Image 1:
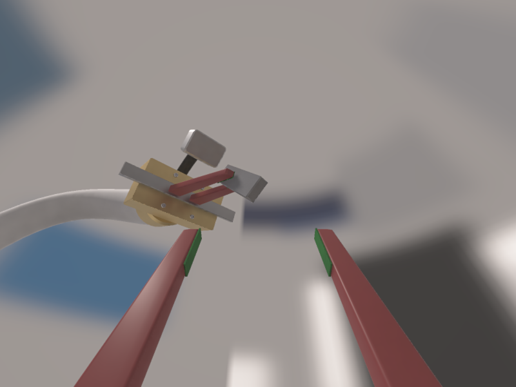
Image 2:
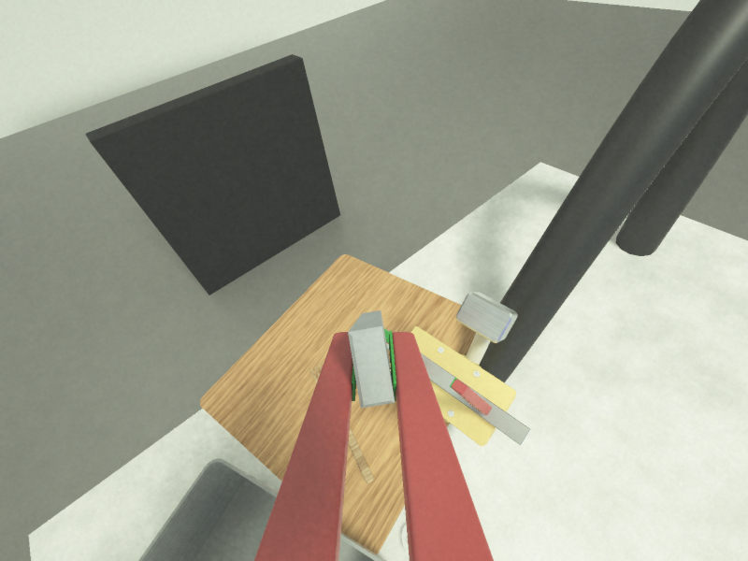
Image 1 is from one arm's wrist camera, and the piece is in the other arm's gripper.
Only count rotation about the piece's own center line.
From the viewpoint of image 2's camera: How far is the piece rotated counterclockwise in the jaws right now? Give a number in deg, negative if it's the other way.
10
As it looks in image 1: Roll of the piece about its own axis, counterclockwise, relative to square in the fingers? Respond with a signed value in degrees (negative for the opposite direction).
-10
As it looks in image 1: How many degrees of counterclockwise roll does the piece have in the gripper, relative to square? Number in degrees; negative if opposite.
-10
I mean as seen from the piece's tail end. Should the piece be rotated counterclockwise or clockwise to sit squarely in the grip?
clockwise
